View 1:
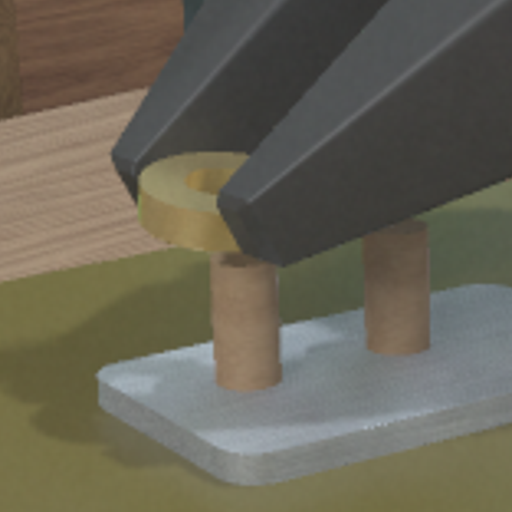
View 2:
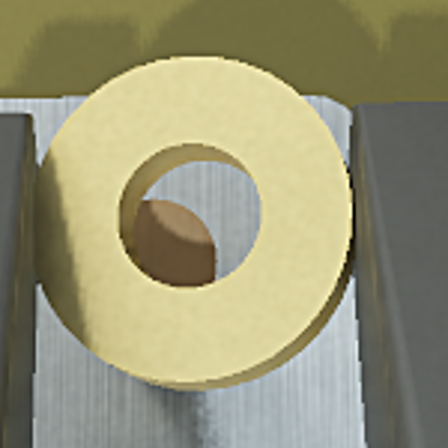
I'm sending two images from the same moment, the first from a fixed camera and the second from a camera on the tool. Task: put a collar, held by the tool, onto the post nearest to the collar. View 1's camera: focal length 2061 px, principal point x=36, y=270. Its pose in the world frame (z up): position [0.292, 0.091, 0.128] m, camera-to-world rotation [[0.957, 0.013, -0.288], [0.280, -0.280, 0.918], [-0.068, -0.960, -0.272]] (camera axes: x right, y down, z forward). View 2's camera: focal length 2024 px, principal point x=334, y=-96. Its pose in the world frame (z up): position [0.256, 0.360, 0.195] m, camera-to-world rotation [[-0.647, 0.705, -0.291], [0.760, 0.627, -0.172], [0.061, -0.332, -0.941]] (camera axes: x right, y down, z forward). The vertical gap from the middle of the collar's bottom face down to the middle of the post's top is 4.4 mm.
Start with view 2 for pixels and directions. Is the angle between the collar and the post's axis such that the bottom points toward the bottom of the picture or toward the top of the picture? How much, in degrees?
0.2° up

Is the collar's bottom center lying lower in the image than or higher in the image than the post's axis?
higher

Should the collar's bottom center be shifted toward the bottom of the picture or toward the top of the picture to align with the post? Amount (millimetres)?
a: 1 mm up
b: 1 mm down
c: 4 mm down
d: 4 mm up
b

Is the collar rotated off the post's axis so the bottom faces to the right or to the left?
right

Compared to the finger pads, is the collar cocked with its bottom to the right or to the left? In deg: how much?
9.3° right

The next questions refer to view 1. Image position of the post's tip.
x=243, y=257

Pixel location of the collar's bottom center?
x=219, y=221

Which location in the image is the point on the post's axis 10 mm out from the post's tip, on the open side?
x=240, y=181

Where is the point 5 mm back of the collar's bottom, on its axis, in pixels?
x=220, y=184

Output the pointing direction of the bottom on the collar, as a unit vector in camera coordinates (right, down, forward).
[0.00, 0.91, 0.41]

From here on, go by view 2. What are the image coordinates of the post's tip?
x=153, y=262

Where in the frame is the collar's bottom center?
x=203, y=230

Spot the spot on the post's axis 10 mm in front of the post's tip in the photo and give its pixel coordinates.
x=149, y=236

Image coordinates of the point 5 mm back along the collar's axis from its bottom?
x=190, y=216

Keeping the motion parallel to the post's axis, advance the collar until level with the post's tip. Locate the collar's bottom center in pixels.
x=203, y=241

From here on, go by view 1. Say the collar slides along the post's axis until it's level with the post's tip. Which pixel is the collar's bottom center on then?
x=220, y=253

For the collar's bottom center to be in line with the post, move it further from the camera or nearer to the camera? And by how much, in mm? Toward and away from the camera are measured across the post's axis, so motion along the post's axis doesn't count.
2 mm nearer

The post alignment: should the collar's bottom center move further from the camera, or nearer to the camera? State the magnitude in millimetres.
2 mm nearer
